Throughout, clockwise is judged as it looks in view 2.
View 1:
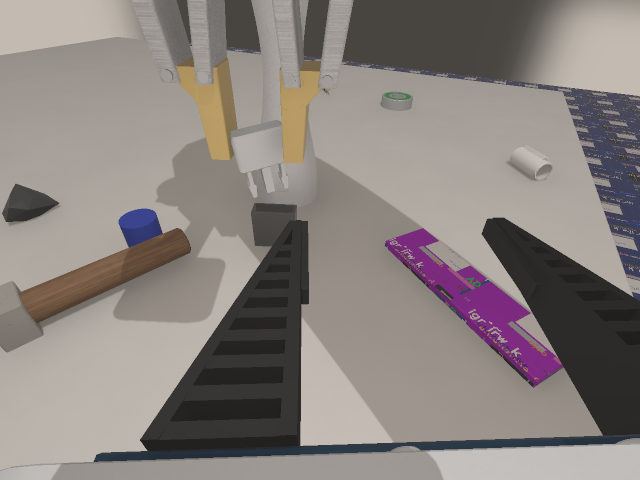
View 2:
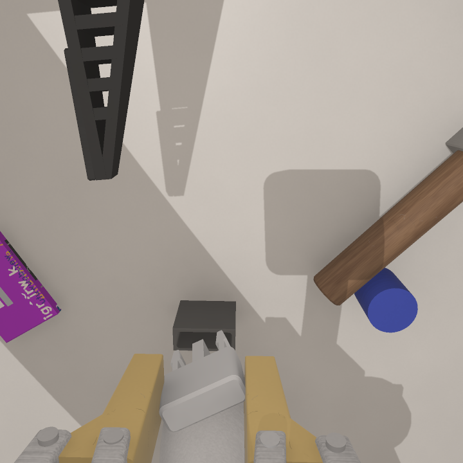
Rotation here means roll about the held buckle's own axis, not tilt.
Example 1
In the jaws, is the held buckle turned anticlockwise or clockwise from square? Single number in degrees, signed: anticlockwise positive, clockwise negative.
+25
